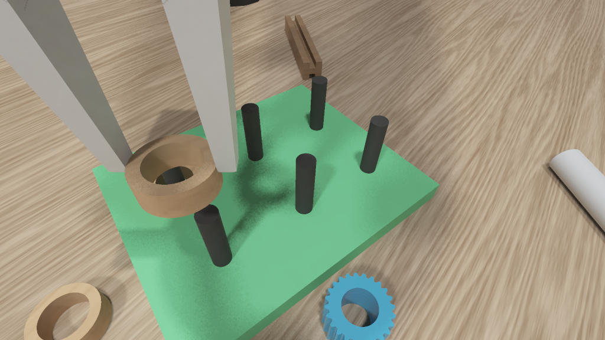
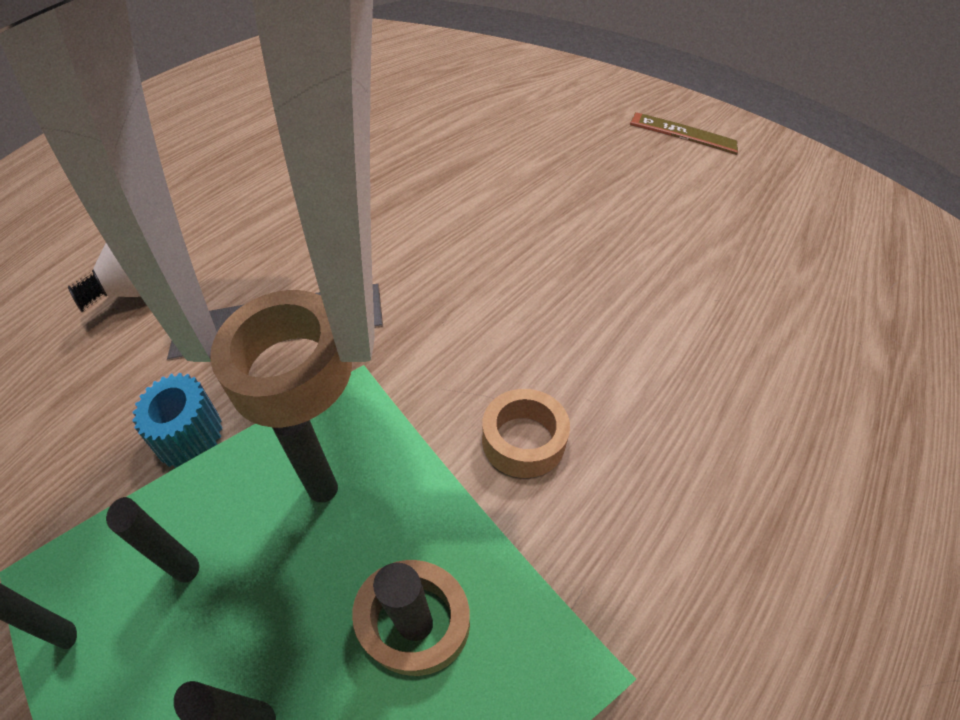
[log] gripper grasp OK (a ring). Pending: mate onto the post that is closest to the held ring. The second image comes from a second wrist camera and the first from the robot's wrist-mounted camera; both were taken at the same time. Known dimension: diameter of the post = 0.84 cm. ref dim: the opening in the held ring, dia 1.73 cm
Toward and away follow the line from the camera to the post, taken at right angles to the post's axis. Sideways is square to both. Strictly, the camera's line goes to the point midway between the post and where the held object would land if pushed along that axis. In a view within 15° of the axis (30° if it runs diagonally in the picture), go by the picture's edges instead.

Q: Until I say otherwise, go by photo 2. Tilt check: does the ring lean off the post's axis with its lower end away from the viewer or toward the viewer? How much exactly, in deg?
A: away, 1.3°
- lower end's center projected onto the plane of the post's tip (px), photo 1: (193, 214)
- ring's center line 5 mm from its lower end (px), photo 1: (177, 173)
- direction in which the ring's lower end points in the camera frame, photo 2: [0.00, 0.63, 0.78]
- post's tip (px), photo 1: (206, 214)
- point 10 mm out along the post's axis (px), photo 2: (276, 390)
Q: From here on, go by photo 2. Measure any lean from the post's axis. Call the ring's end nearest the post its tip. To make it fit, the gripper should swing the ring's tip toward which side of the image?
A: Left
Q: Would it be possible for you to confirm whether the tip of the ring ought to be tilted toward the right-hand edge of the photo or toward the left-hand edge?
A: It ought to be tilted toward the left-hand edge.
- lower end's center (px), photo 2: (289, 372)
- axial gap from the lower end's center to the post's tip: 15.6 mm
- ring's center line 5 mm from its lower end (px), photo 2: (281, 355)
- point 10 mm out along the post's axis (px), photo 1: (200, 196)
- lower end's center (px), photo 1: (181, 185)
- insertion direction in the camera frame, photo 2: [-0.02, 0.66, 0.75]
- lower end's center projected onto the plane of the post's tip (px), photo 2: (308, 419)
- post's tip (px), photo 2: (289, 419)
